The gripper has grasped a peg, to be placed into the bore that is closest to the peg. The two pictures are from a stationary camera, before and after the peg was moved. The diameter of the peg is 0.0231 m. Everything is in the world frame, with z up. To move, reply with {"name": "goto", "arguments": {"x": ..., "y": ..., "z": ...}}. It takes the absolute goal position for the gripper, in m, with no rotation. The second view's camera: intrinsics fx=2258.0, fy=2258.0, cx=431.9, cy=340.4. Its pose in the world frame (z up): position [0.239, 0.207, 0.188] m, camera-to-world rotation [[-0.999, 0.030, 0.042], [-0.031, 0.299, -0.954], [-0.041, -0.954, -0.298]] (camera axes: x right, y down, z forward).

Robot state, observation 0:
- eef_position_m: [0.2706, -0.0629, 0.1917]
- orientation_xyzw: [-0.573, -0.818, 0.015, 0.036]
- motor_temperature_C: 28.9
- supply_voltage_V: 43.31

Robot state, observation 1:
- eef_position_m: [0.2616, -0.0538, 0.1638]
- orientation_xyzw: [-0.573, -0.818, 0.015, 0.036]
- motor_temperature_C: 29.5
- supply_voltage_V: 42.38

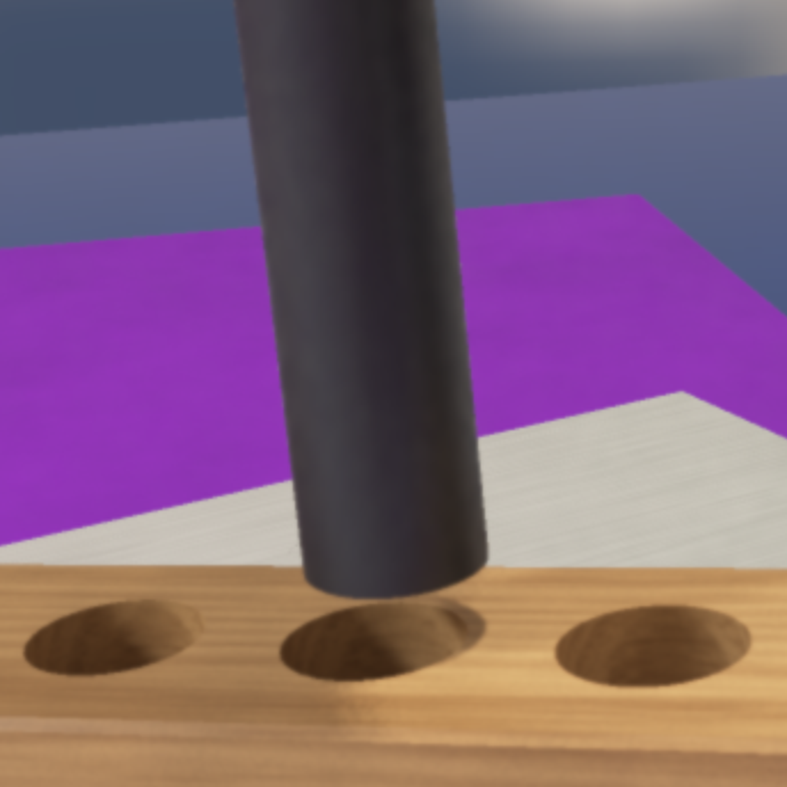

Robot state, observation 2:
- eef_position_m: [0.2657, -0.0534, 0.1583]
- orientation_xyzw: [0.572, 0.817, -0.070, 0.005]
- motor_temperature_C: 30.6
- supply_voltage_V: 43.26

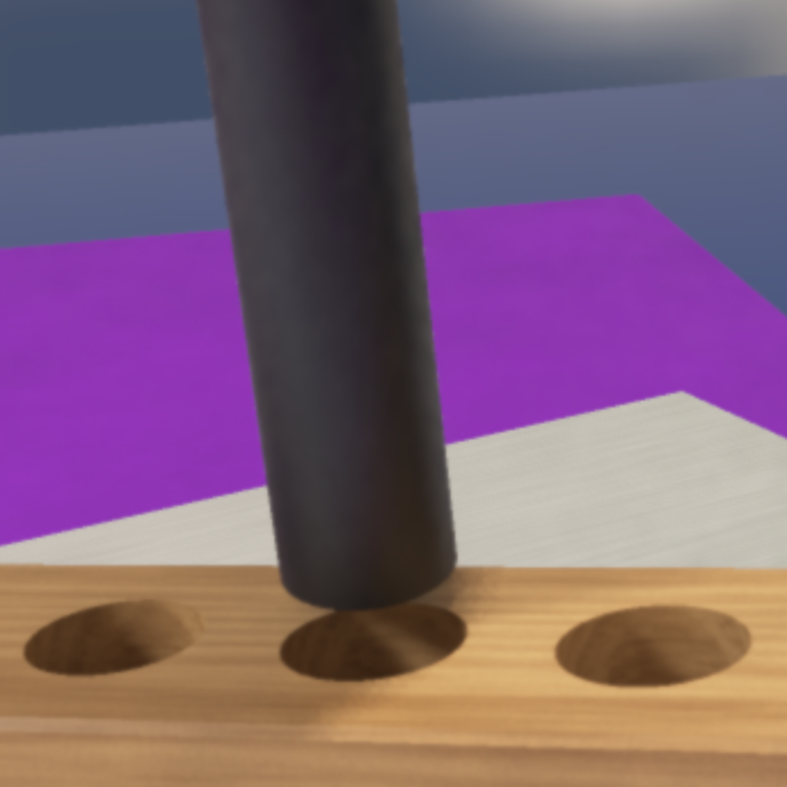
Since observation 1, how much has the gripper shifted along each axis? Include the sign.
[0.0041, 0.0004, -0.0055]

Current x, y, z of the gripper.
[0.2657, -0.0534, 0.1583]

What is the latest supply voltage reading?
43.26 V

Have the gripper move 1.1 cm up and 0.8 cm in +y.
{"name": "goto", "arguments": {"x": 0.2657, "y": -0.0454, "z": 0.1693}}
